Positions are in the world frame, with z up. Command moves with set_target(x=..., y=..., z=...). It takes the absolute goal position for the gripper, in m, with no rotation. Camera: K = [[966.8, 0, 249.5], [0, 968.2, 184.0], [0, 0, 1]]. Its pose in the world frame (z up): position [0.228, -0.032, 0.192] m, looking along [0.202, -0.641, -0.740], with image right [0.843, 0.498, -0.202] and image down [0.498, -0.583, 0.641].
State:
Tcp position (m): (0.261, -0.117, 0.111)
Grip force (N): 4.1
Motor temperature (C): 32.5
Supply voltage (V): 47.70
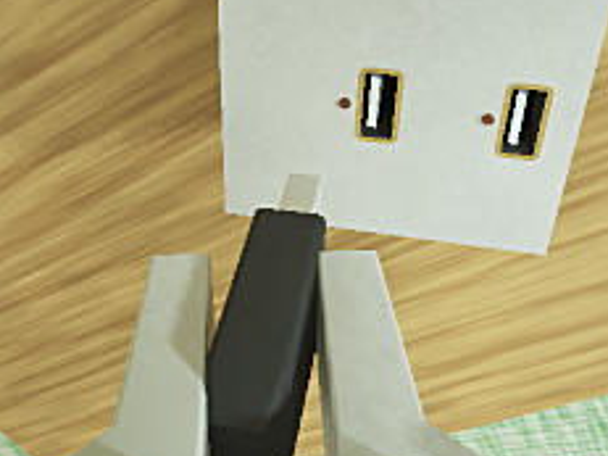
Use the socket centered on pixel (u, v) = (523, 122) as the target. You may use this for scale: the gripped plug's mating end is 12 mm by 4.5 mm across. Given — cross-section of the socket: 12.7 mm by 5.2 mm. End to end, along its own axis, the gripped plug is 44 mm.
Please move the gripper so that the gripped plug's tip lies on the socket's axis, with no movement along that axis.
set_target(x=0.287, y=-0.102, z=0.111)
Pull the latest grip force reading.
4.1 N
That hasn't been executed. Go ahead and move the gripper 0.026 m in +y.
set_target(x=0.261, y=-0.091, z=0.111)
